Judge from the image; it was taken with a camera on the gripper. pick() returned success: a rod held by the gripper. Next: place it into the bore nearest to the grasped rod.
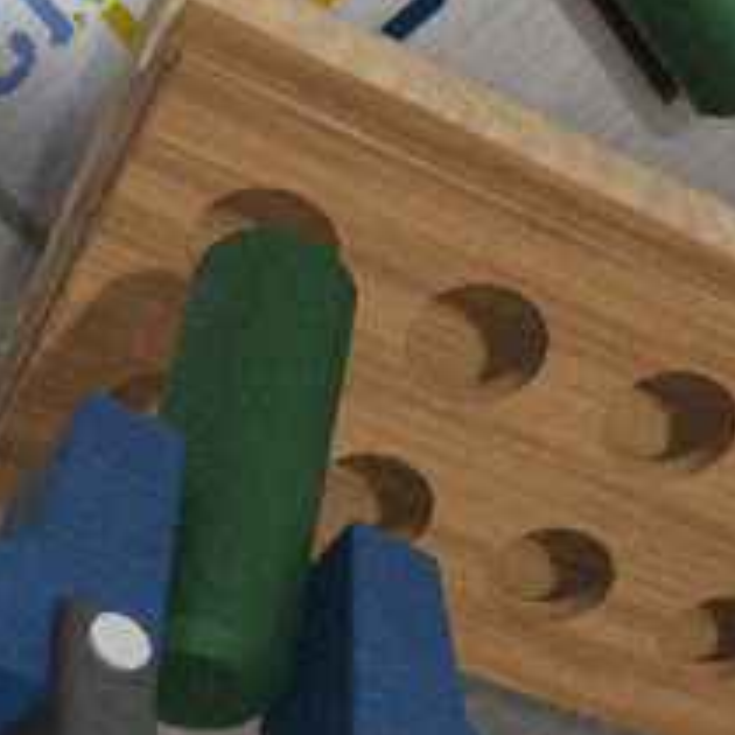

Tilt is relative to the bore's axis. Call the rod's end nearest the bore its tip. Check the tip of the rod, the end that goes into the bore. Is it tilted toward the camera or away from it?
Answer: Toward the camera
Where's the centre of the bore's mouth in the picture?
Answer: (264, 254)
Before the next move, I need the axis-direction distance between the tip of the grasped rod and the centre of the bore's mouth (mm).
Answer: 16.4 mm
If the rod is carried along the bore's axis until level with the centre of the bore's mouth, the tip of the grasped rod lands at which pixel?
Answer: (280, 196)
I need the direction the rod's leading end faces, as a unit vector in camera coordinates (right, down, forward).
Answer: [0.13, -0.78, 0.62]
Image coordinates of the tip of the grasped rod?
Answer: (278, 276)
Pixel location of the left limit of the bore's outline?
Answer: (187, 252)
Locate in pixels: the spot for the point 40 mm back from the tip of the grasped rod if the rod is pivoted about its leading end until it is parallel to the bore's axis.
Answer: (275, 535)
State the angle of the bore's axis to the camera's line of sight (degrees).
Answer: 31°
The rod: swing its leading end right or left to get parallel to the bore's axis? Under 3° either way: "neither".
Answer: left
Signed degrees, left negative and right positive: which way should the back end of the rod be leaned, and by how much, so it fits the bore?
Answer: +8°
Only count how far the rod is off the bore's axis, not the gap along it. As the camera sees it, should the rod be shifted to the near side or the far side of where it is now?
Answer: the far side
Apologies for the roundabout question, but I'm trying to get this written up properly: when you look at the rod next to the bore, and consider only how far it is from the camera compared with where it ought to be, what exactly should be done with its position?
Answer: Move it farther from the camera
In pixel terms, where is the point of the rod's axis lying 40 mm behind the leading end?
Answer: (206, 601)
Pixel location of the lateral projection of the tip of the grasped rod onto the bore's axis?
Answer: (261, 336)
